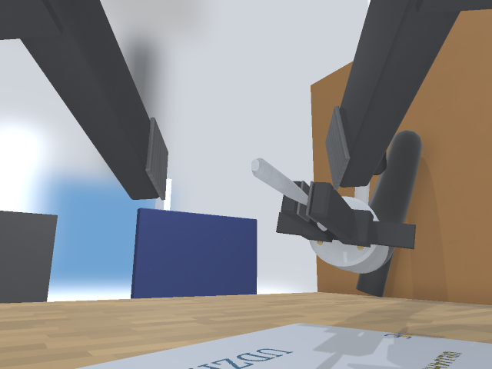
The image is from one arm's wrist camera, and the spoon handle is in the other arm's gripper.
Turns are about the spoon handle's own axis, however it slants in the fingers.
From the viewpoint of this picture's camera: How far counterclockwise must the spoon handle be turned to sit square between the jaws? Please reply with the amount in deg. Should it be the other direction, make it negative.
-8

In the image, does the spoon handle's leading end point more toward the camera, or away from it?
toward

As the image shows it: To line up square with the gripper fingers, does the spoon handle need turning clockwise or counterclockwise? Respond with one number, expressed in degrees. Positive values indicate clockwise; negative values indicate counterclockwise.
8

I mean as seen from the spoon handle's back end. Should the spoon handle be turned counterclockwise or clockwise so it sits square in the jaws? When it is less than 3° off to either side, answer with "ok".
counterclockwise
